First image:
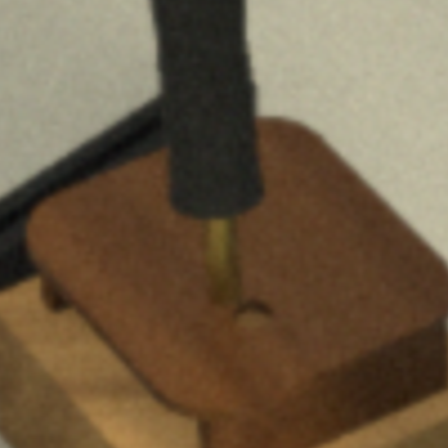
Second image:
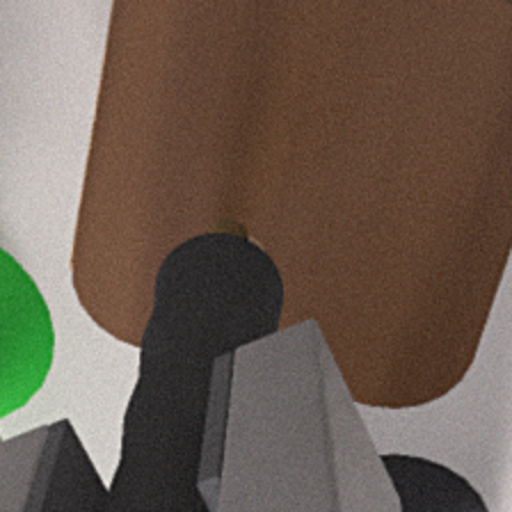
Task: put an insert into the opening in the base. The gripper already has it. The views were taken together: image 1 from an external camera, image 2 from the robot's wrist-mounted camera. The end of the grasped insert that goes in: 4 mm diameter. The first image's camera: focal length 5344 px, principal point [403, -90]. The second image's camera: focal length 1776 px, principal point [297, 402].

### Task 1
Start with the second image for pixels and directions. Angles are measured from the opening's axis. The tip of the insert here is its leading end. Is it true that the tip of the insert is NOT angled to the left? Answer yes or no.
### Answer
no

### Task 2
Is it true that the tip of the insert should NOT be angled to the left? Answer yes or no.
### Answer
yes

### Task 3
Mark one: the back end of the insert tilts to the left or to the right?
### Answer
right

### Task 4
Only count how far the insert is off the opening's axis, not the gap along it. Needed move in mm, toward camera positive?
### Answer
-2.3 mm

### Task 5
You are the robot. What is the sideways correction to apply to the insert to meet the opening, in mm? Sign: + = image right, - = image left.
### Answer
+1.9 mm

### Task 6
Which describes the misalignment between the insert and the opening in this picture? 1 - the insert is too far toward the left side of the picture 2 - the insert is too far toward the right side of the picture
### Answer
1

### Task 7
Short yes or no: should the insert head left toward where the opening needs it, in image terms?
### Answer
No

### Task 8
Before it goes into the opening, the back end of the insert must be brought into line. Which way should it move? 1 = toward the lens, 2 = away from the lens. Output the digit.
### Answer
2
